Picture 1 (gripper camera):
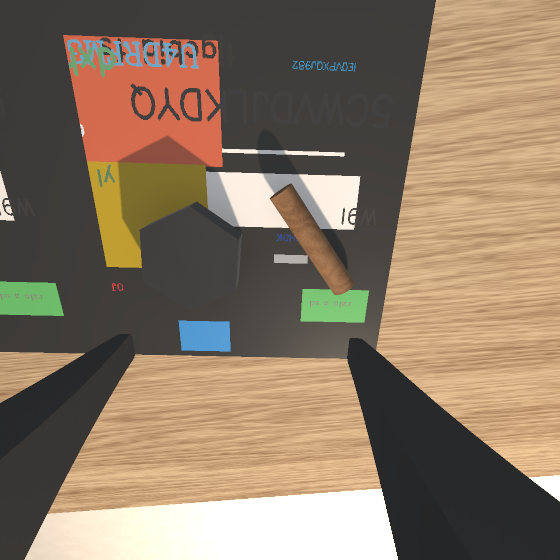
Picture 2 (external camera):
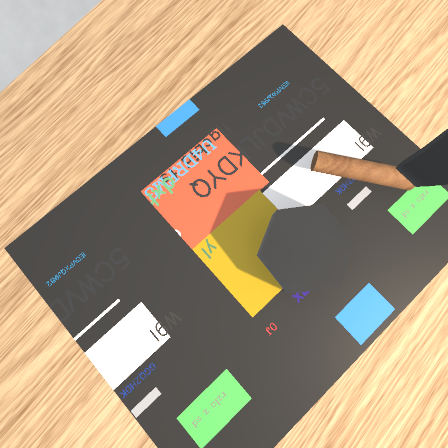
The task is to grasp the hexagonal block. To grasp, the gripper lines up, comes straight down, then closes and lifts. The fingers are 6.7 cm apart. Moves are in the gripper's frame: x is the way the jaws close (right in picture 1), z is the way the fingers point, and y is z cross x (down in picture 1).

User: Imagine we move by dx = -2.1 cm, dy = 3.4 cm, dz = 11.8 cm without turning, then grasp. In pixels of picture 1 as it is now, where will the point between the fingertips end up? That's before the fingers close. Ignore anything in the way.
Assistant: (230, 288)

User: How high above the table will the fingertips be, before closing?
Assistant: 0.8 cm

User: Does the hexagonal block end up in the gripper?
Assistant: No
